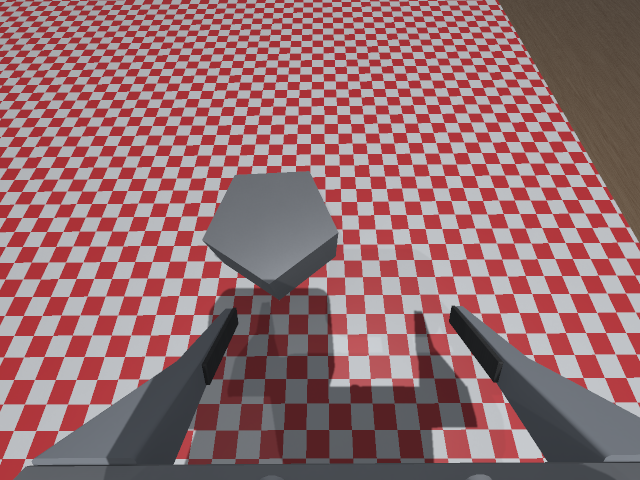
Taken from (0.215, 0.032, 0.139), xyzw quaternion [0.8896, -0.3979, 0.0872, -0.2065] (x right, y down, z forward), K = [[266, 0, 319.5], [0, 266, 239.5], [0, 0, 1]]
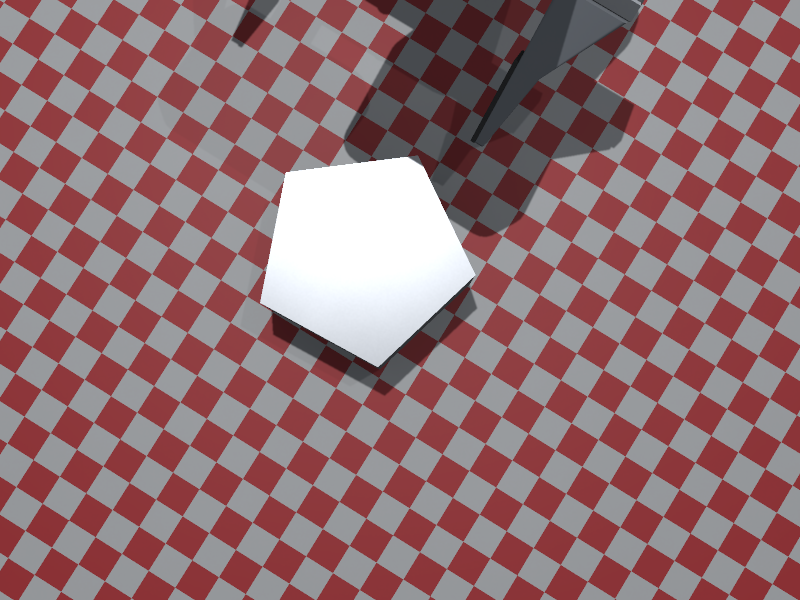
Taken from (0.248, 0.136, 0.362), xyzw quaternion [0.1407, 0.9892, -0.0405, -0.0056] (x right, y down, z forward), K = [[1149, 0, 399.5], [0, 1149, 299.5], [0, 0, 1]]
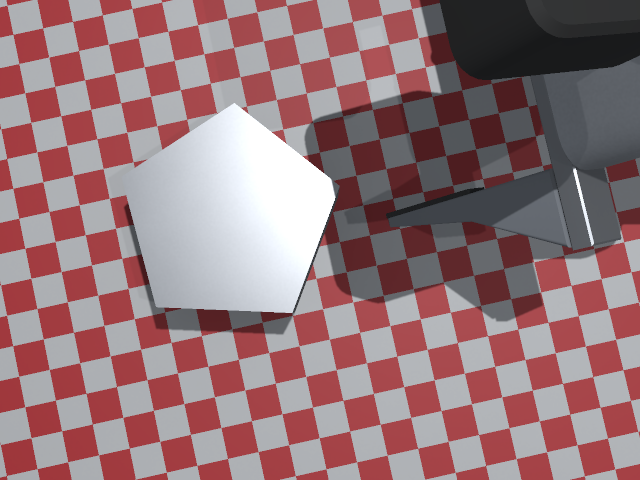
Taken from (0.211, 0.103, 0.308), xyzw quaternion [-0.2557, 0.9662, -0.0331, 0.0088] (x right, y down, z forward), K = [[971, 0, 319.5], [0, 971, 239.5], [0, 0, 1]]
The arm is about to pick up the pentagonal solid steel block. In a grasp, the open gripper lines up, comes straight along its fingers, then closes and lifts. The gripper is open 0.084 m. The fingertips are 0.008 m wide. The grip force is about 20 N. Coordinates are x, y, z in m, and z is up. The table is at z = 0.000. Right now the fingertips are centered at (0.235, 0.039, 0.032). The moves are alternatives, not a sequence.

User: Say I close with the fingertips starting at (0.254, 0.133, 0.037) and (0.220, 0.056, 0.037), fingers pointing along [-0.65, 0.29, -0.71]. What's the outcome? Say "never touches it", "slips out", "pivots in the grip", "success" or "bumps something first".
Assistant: never touches it

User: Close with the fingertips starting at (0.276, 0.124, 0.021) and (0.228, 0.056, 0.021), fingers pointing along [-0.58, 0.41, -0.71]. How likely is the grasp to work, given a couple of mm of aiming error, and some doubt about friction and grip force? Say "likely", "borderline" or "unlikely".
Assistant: likely

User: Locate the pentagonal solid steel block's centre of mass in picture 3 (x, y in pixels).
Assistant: (233, 221)

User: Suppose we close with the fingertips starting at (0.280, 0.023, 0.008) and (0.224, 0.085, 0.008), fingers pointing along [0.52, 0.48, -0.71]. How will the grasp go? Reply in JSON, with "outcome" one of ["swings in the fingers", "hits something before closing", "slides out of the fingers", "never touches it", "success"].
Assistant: {"outcome": "hits something before closing"}

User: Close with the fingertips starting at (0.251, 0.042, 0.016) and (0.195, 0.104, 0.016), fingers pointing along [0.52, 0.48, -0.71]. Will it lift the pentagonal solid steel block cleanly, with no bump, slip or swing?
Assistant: No.

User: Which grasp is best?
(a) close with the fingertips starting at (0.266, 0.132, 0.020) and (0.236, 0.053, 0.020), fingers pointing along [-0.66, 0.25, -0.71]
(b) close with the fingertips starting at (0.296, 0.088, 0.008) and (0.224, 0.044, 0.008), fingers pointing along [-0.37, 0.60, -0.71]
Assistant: (a)

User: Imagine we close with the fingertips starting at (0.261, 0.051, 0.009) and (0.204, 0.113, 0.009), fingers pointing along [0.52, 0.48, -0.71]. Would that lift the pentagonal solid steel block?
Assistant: No

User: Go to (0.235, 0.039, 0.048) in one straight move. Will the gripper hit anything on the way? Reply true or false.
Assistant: false

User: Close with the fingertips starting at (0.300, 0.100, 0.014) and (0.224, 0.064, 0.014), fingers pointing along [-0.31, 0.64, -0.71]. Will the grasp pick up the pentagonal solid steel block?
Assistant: No.

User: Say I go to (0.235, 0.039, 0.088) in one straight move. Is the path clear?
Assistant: Yes

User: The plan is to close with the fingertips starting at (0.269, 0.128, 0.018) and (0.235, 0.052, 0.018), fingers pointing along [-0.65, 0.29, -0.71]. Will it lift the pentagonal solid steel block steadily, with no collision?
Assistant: Yes

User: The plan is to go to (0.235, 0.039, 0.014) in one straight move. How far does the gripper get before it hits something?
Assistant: All the way
